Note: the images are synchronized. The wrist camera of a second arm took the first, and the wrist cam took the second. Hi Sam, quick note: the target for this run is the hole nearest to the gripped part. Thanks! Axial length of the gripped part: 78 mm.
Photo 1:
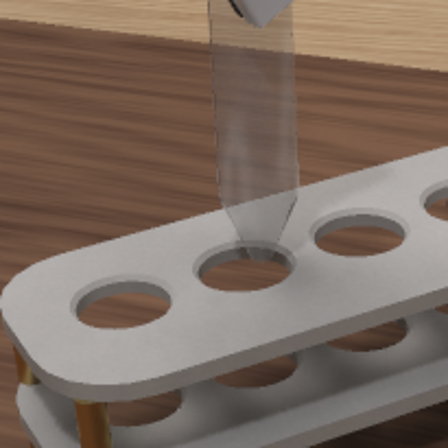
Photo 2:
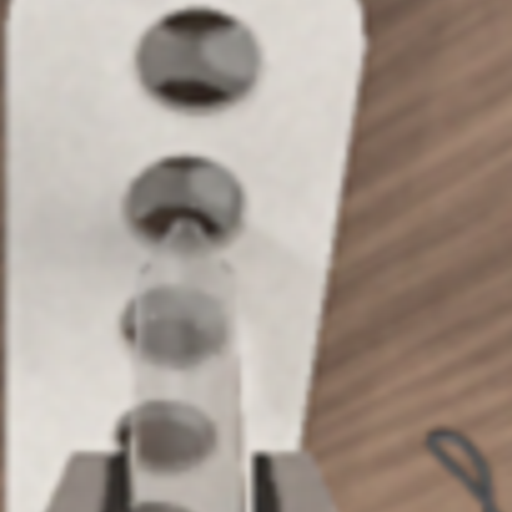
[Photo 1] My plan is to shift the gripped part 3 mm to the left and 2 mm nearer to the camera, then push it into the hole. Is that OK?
Yes. It's already straight, so go ahead.
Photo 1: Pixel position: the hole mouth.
(244, 265)
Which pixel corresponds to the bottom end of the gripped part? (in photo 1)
(261, 258)
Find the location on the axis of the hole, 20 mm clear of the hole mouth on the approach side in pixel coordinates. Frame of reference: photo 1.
(235, 159)
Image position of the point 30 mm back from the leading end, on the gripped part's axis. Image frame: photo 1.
(254, 93)
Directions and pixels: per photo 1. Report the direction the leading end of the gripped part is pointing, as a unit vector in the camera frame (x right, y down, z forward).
[0.03, 0.86, 0.51]
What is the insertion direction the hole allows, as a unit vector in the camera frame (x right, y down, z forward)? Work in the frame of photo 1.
[0.06, 0.84, 0.53]
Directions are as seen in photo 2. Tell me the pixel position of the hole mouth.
(185, 208)
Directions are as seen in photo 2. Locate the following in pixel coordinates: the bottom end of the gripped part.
(185, 229)
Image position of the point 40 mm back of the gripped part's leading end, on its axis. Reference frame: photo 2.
(187, 444)
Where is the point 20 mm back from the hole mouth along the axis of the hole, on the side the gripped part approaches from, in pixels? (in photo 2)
(185, 302)
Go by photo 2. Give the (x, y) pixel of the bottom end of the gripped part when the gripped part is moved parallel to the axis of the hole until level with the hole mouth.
(185, 228)
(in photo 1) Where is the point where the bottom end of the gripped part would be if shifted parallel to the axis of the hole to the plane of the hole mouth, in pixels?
(261, 259)
